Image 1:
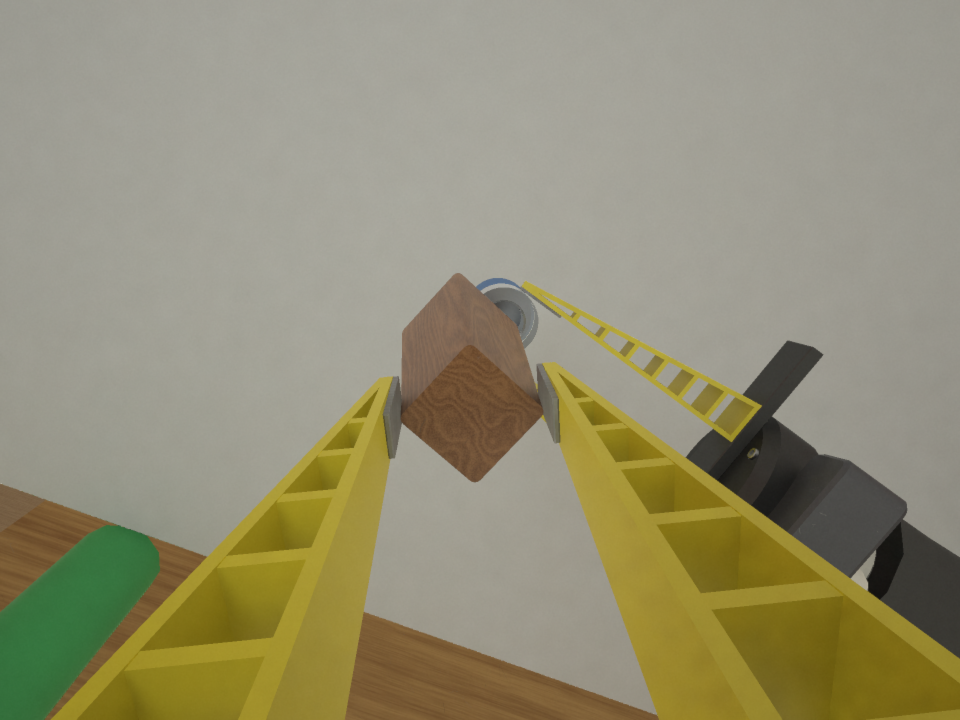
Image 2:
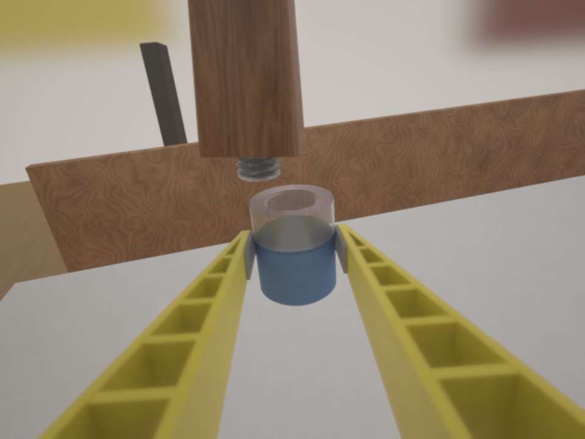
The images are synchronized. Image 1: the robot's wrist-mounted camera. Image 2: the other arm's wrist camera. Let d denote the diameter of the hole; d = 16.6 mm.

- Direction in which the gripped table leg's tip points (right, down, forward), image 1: [-0.07, -0.19, 0.98]
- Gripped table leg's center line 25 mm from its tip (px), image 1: (461, 337)
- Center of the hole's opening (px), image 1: (503, 322)
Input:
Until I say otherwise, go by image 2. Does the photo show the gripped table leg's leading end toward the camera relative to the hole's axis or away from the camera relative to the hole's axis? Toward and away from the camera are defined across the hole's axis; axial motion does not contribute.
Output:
Away
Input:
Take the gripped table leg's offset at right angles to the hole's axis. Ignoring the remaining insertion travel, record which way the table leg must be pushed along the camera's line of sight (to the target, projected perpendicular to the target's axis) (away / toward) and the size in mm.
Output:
Toward, 14 mm
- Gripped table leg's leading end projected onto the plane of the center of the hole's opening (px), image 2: (260, 187)
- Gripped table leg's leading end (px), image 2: (259, 175)
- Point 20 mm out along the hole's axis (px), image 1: (507, 332)
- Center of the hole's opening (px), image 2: (291, 199)
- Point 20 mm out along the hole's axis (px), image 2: (286, 140)
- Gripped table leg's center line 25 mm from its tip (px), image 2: (253, 103)
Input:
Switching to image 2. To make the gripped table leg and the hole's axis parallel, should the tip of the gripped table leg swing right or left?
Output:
Right
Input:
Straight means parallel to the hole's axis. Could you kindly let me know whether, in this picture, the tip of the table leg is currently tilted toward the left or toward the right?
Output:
The tip is tilted toward the left.
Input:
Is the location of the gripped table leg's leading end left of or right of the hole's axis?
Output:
Left
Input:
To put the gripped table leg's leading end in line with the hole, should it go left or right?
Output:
Right
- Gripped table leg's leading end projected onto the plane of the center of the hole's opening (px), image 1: (459, 324)
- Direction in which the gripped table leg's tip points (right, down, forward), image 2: [0.03, 0.91, 0.40]
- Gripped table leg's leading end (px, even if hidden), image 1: (459, 326)
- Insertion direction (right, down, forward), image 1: [-0.05, -0.24, 0.97]
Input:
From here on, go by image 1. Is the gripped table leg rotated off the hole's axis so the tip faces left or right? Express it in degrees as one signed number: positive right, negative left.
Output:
-1
